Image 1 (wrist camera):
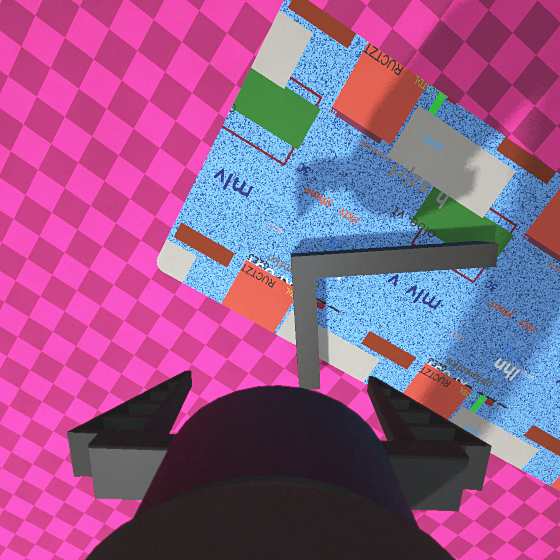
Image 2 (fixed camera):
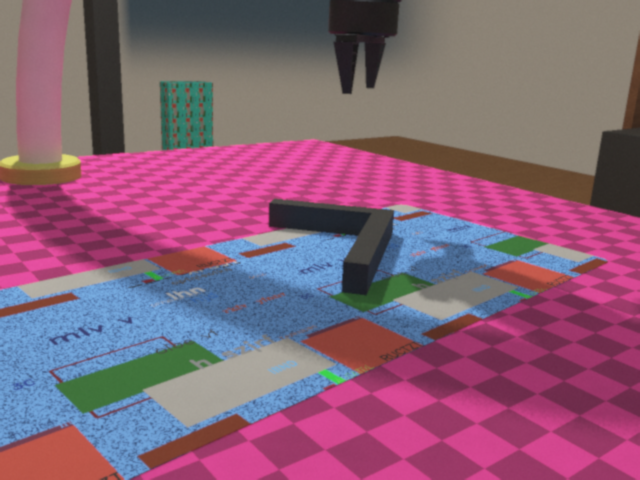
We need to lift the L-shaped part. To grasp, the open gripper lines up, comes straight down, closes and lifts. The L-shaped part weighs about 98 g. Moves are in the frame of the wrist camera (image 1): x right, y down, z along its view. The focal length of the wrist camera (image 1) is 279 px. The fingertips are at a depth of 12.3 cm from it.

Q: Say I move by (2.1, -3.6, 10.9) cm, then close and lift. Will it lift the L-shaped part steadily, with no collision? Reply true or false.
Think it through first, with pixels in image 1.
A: Open fingertips: (258, 289) and (351, 292)
Their height above the table: 1.3 cm
Way in: clear.
The fingers overlap it by 1.0 cm from their tips.
Width at the pads: 1.8 cm
Once gripped, the pads press on it about 5° from head-on.
Weight: about 98 g
Center of mass: (355, 287), 4.3 cm horizontally from the middle of where it's gripped
The pads can hold that.
Answer: true

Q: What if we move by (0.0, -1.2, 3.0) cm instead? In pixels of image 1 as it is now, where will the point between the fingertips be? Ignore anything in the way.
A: (279, 338)

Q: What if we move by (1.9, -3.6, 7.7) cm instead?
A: (306, 291)
